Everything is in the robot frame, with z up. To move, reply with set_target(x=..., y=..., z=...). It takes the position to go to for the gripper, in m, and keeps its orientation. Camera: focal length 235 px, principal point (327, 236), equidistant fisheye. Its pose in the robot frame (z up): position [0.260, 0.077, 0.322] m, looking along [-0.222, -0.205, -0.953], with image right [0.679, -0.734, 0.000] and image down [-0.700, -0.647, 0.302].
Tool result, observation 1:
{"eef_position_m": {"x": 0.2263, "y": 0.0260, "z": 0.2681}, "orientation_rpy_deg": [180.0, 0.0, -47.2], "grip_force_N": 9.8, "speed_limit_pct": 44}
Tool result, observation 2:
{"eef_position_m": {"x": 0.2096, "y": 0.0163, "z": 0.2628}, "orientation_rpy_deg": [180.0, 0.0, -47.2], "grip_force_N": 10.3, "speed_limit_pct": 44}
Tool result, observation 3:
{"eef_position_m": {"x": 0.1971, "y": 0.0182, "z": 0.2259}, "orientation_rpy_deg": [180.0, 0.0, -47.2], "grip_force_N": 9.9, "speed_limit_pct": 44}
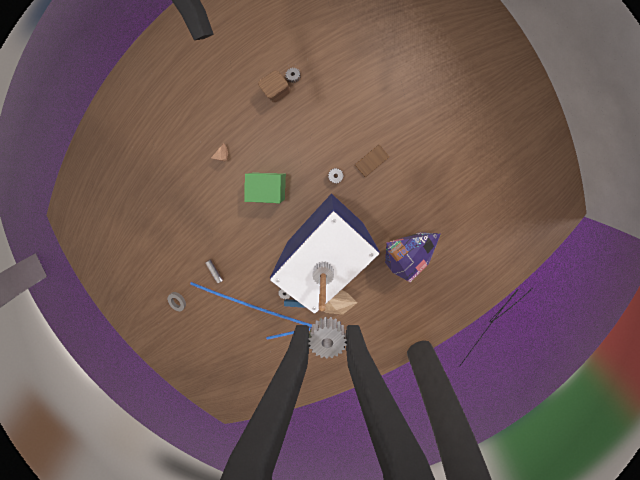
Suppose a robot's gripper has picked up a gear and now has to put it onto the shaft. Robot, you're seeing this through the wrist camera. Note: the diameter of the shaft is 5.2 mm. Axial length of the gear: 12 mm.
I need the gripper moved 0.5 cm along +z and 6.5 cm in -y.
set_target(x=0.1971, y=-0.0468, z=0.2309)

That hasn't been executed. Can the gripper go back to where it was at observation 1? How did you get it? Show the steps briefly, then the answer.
Now at {"x": 0.1971, "y": 0.0182, "z": 0.2259}
Move by {"x": 0.0292, "y": 0.0078, "z": 0.0422}
x: 0.1971 + 0.0292 = 0.2263
y: 0.0182 + 0.0078 = 0.0260
z: 0.2259 + 0.0422 = 0.2681
Final answer: set_target(x=0.2263, y=0.0260, z=0.2681)

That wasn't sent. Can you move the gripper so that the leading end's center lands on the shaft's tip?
set_target(x=0.1873, y=0.0146, z=0.1894)
